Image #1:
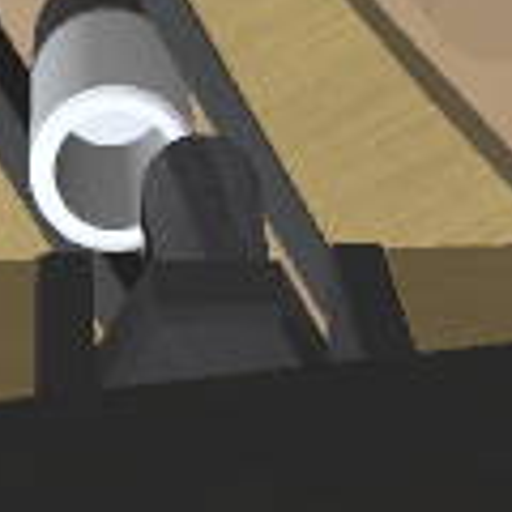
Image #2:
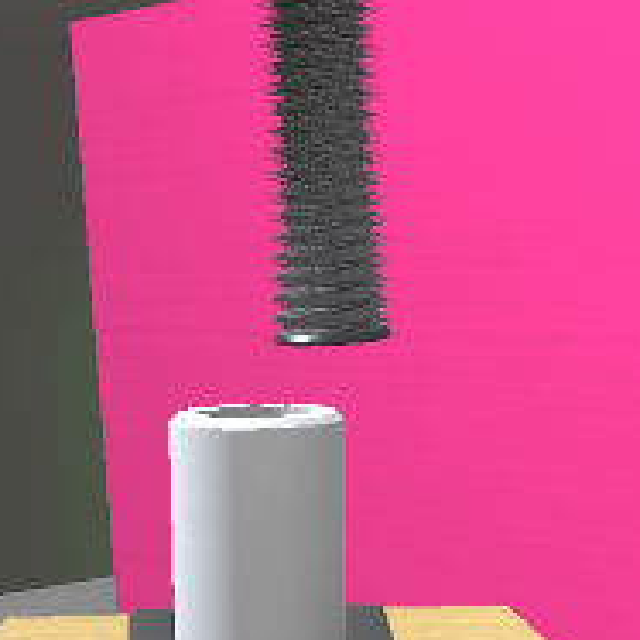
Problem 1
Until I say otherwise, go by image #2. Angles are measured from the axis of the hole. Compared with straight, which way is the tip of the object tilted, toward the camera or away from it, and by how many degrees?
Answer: Away from the camera, 2°

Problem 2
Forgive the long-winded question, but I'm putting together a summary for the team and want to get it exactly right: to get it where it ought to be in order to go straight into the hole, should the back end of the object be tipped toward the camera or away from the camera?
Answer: Away

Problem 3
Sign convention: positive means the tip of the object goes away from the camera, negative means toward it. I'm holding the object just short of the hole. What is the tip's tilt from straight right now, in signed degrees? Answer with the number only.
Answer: 2

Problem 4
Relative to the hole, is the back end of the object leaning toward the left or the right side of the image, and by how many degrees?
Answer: Toward the left side, 2 degrees

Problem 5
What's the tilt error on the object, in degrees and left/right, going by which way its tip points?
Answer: 2° right

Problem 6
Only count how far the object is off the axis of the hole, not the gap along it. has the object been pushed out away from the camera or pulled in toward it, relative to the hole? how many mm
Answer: pulled in toward the camera, 1.7 mm

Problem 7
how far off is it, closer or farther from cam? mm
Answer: closer, 1.7 mm

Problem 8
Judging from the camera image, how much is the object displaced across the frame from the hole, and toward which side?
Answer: 3.8 mm toward the right

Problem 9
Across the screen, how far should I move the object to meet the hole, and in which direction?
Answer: 3.8 mm to the left
